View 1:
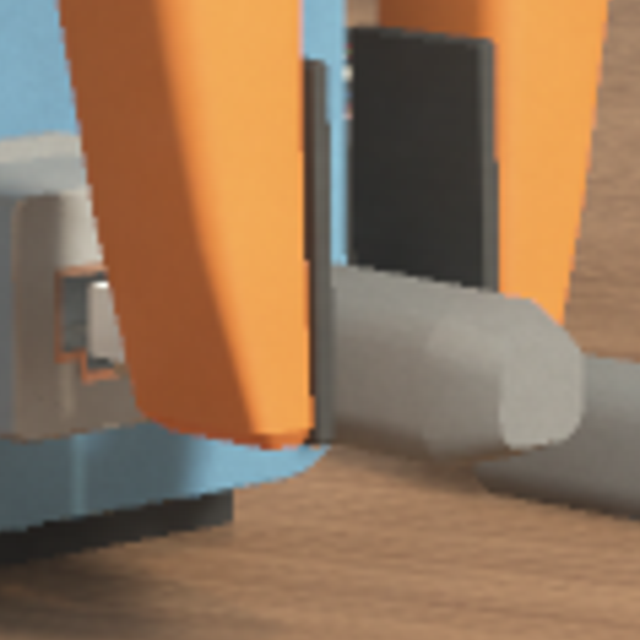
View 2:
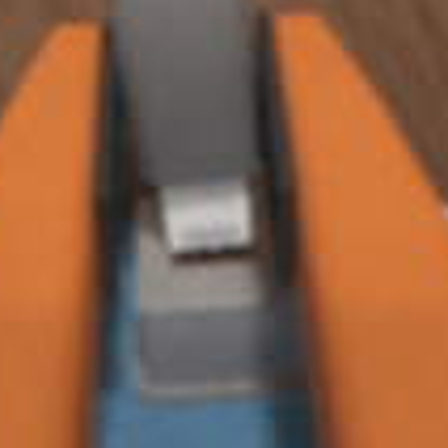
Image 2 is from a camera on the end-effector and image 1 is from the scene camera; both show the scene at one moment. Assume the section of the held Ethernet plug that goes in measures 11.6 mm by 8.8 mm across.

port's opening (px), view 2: [216, 243]
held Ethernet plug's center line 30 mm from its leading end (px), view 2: [185, 63]
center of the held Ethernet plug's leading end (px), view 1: [130, 311]
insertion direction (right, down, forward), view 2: [0.08, 0.86, 0.51]
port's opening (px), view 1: [107, 308]
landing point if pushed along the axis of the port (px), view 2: [212, 243]
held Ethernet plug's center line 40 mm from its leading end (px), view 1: [467, 378]
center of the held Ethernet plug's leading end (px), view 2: [210, 231]
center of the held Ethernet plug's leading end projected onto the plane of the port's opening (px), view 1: [113, 308]
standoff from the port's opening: 2 mm
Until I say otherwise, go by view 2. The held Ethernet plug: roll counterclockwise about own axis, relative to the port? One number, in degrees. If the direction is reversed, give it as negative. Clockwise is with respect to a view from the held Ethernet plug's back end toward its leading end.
0
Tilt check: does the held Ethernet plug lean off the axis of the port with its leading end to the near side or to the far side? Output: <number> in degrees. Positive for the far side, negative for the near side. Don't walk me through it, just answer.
-1
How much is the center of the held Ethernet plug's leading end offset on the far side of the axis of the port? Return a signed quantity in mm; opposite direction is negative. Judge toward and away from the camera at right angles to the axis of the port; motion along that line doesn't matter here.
0
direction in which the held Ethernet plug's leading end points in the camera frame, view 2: [0.13, 0.86, 0.49]
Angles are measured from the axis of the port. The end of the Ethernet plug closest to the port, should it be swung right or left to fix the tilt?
It should be swung left.
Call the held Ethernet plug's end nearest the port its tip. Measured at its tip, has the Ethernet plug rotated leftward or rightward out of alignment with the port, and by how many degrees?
Rightward, 2°
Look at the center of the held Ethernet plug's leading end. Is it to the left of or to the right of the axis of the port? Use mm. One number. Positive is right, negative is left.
-1
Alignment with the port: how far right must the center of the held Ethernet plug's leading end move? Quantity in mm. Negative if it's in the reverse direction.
1
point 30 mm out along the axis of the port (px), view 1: [345, 353]
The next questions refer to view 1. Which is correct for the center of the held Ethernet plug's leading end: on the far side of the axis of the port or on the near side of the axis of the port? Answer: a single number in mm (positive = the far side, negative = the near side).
1
